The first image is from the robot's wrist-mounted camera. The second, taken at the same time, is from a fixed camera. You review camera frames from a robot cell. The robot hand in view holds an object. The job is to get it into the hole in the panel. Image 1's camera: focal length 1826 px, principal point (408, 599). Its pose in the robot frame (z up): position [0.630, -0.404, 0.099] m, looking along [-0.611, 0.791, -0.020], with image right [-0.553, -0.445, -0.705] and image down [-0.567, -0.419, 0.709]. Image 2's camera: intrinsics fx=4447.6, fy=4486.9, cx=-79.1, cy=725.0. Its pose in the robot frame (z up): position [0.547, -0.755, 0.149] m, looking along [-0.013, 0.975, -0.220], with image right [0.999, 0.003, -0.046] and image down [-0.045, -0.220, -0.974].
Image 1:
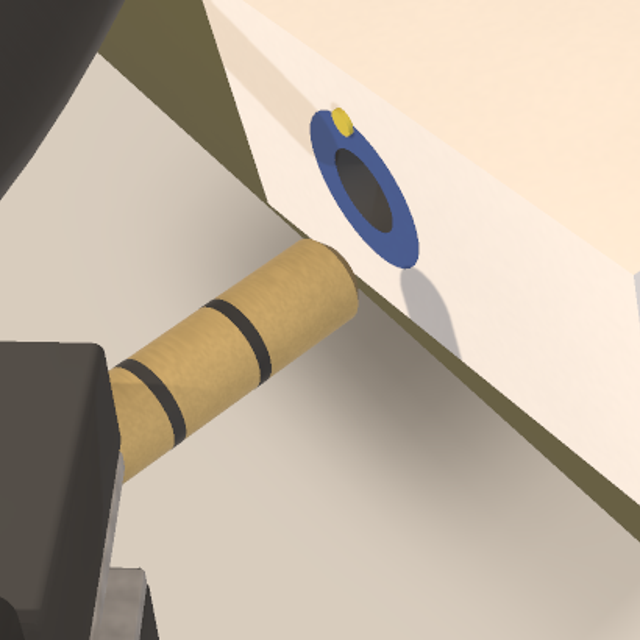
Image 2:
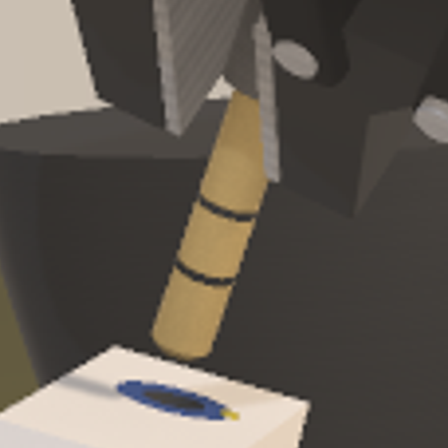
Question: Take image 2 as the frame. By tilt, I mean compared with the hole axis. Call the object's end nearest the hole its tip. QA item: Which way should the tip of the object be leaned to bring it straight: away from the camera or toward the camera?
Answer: The tip should be leaned 11° toward the camera.

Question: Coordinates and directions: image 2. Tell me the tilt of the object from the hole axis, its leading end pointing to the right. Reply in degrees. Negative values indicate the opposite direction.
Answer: -5

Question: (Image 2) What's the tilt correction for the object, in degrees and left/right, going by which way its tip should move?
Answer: 5° right

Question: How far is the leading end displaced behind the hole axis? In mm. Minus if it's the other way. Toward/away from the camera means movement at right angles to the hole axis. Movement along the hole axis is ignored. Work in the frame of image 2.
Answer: -5.7

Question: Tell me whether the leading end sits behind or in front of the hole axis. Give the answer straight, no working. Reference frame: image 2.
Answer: in front
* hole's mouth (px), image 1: (364, 190)
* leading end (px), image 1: (335, 272)
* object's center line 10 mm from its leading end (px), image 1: (227, 349)
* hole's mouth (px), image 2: (173, 400)
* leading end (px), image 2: (178, 349)
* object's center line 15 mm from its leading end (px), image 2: (222, 220)
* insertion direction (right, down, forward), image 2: [-0.22, 0.93, 0.29]
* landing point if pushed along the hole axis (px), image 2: (163, 409)
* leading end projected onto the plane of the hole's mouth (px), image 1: (410, 223)

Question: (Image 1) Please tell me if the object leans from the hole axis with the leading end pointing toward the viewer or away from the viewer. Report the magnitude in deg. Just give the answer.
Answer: 12° away

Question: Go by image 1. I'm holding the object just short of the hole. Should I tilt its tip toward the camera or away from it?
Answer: Toward the camera.
